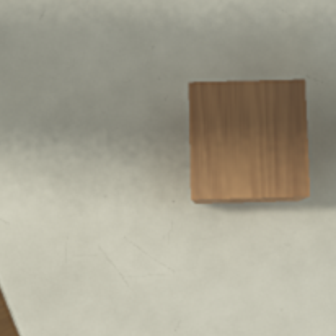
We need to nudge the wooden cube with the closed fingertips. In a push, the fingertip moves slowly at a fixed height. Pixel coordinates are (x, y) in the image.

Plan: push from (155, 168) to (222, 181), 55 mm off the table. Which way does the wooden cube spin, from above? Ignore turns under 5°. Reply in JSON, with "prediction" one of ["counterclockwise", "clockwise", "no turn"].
{"prediction": "counterclockwise"}
